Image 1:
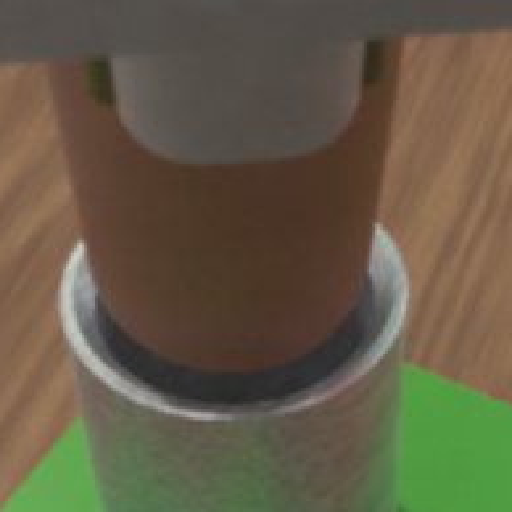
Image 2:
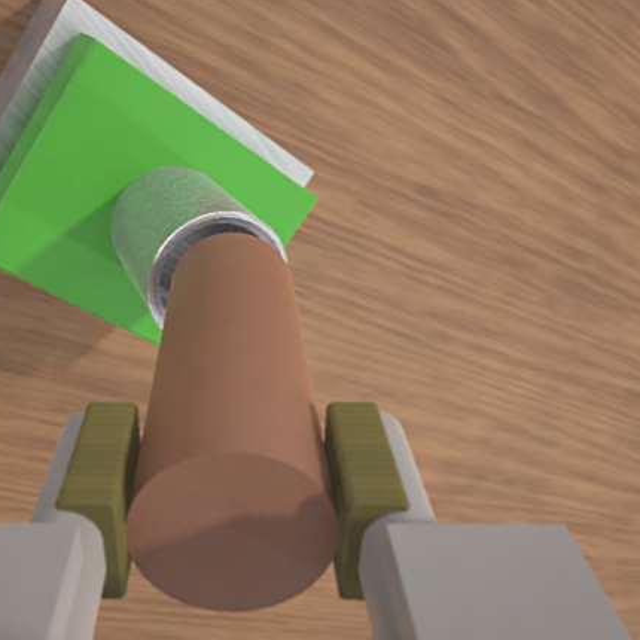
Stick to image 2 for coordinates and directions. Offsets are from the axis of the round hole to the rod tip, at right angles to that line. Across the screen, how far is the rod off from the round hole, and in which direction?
1.2 mm to the right

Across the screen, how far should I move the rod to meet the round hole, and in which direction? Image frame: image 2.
1.2 mm to the left

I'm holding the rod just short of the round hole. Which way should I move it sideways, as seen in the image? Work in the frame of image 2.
Left.

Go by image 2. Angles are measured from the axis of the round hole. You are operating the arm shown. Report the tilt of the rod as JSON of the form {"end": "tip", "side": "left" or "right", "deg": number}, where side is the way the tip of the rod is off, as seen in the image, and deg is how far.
{"end": "tip", "side": "right", "deg": 19}

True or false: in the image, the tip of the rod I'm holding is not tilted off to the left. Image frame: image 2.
True
